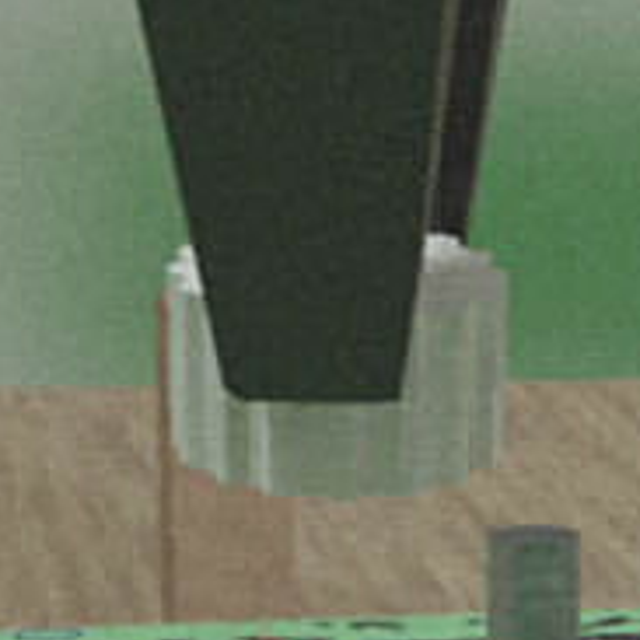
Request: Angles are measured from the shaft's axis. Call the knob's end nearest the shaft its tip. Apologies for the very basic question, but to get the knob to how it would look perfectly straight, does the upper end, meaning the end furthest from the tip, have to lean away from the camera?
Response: Yes
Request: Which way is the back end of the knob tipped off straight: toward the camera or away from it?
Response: The back end is tipped toward the camera.
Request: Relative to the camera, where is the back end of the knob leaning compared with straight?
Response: Toward the camera
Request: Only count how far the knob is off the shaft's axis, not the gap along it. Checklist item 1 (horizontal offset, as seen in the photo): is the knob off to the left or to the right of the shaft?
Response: Left
